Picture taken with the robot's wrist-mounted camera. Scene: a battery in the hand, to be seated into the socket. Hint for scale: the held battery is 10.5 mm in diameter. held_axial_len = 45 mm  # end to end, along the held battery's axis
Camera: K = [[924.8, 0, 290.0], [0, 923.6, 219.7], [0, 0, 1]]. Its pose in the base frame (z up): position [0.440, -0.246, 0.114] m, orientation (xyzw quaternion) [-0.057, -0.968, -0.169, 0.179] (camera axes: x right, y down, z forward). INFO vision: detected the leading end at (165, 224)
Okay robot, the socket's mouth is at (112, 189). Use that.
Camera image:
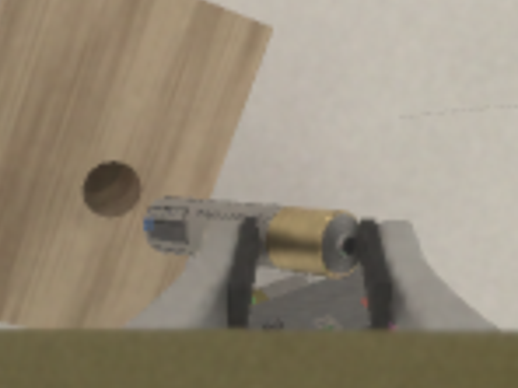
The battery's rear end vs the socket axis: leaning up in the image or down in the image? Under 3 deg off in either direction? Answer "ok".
Up

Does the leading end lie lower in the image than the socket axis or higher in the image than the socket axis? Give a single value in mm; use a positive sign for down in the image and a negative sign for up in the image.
-0.1

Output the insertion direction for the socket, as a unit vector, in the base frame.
[0.00, 0.00, -1.00]

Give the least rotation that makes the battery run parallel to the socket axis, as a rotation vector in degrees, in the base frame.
[-9, 25, 0]

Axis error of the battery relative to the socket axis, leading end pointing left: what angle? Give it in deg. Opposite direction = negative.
24

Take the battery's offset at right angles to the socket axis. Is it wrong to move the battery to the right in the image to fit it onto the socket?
Yes

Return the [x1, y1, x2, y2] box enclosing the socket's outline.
[82, 161, 141, 217]

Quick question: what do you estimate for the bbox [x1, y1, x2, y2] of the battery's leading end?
[143, 197, 186, 251]

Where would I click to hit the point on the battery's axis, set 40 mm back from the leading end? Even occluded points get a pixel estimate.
(323, 242)

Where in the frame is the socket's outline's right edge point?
(141, 186)

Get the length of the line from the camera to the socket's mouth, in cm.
19.6 cm

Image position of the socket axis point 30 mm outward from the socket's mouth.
(144, 236)

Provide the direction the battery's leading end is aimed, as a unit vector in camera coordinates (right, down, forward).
[-0.71, -0.07, 0.70]

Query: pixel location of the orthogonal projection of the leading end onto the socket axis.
(139, 228)

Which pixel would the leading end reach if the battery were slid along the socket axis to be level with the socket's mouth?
(135, 186)
